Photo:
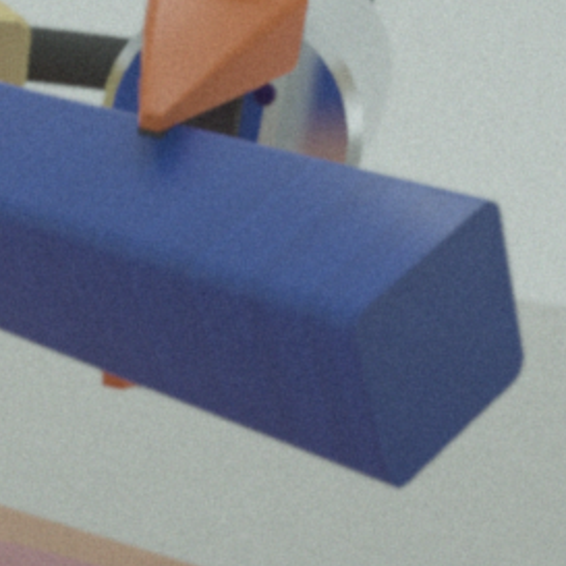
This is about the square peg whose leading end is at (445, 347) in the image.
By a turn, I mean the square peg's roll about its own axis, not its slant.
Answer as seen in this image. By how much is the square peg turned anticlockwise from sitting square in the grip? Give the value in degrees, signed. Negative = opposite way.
27

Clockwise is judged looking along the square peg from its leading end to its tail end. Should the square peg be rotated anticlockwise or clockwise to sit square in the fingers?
clockwise

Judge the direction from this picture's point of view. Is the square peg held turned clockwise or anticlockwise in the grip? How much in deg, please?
27° anticlockwise
